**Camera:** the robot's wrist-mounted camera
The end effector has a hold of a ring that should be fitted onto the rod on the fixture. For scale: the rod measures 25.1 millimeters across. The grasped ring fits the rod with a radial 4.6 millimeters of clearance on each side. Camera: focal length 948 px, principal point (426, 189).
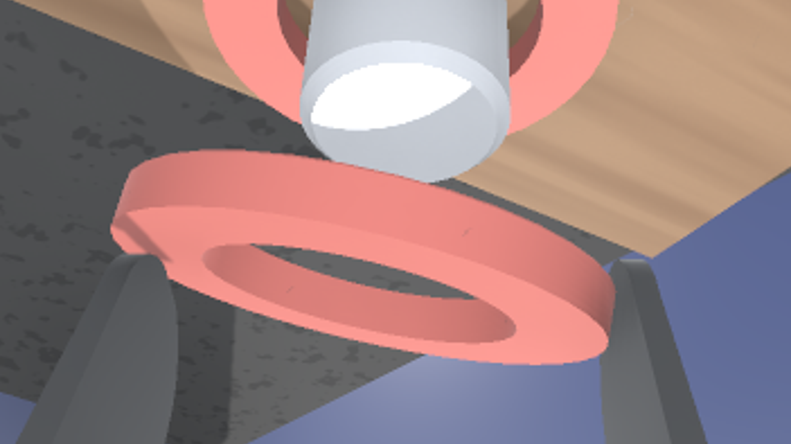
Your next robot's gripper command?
Swing the ring's back end 10° right and 18° to the near side, pivoting on its leading end. Then guide it straight on.

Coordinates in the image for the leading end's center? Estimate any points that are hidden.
(370, 251)

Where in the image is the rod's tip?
(404, 128)

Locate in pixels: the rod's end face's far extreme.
(400, 184)

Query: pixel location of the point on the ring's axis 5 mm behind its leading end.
(359, 295)

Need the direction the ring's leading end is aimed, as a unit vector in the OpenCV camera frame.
[0.21, -0.92, 0.33]

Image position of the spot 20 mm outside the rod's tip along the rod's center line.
(397, 272)

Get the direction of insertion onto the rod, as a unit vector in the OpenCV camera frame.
[0.02, -0.80, 0.60]
